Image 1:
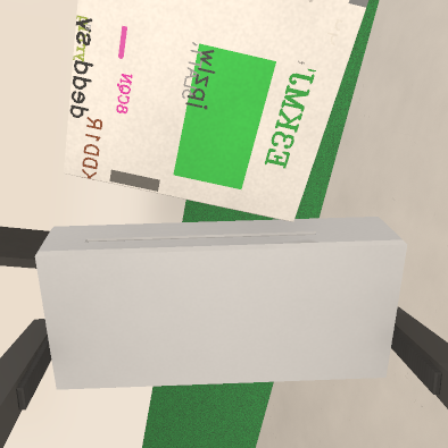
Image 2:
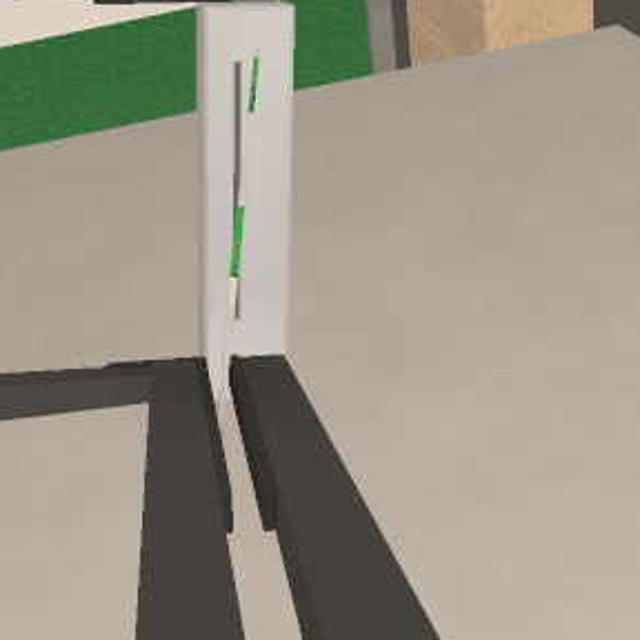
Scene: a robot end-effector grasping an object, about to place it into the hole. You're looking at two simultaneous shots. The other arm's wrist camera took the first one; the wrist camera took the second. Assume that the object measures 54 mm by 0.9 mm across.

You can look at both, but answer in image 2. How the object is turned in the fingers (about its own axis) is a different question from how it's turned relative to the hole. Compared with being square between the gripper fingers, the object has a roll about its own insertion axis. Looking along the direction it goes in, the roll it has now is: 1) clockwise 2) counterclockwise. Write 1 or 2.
1
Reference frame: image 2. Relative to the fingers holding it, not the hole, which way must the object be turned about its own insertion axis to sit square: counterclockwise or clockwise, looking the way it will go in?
Counterclockwise
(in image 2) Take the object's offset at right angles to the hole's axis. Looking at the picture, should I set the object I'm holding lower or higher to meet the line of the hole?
lower
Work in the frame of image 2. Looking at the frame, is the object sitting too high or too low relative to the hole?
Too high
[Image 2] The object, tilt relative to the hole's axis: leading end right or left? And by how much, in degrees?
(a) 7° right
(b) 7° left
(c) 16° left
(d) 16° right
a
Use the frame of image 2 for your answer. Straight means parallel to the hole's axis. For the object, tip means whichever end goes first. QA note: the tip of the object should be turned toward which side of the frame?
Left
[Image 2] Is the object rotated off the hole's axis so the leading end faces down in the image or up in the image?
up
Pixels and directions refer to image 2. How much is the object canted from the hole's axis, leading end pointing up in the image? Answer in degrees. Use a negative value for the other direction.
13
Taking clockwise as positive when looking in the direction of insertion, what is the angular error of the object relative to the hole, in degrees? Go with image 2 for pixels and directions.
4°
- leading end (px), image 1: (180, 197)
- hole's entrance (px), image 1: (202, 236)
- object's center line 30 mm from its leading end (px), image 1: (208, 63)
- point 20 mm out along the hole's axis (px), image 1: (200, 152)
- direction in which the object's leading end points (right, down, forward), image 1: [-0.20, 0.83, 0.51]
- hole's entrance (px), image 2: (236, 196)
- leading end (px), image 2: (244, 182)
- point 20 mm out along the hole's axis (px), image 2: (244, 219)
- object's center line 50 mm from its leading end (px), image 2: (231, 314)
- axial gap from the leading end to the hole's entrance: 9.5 mm
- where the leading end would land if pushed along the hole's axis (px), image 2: (241, 172)
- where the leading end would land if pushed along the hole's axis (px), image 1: (181, 236)
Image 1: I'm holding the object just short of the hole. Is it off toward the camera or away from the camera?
It's off away from the camera.
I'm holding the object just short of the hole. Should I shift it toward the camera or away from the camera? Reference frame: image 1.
I should shift it toward the camera.
